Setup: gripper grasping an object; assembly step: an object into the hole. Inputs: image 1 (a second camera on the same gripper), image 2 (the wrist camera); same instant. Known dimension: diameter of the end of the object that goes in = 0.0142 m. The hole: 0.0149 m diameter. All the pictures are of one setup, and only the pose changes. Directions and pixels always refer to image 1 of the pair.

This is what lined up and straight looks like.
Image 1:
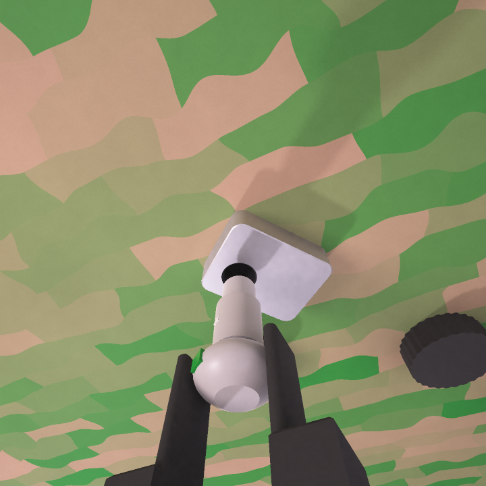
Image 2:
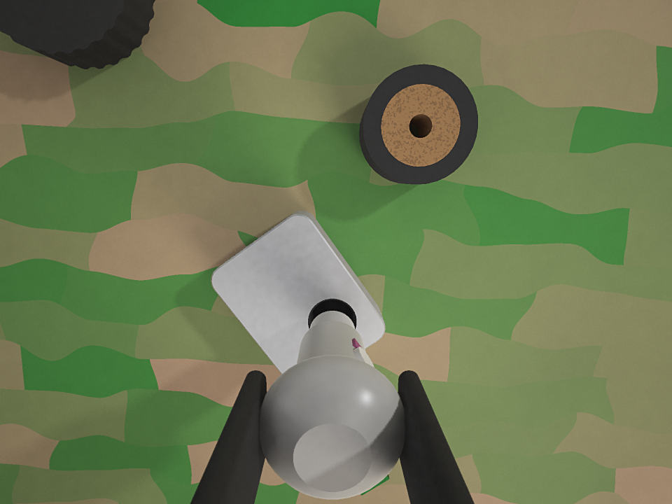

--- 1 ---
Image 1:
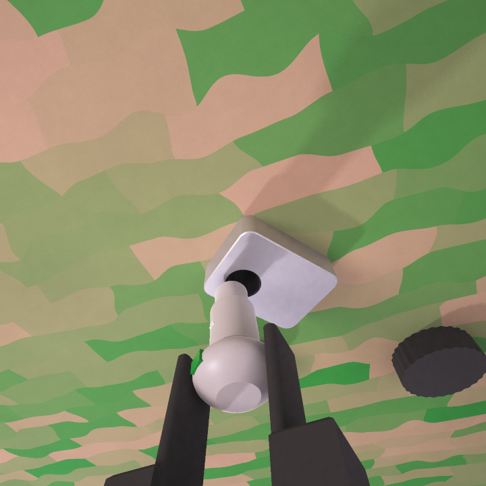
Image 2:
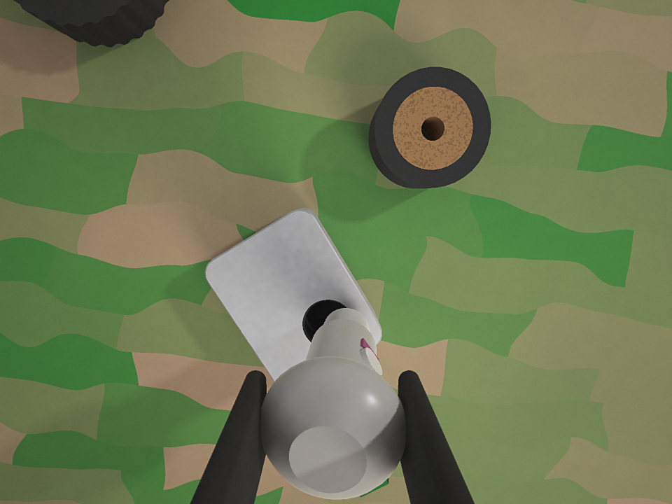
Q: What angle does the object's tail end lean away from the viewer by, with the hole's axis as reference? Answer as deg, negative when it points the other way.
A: -6

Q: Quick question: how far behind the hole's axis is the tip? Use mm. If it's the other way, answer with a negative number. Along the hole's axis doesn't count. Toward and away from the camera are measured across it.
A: 2.5
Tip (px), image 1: (231, 293)
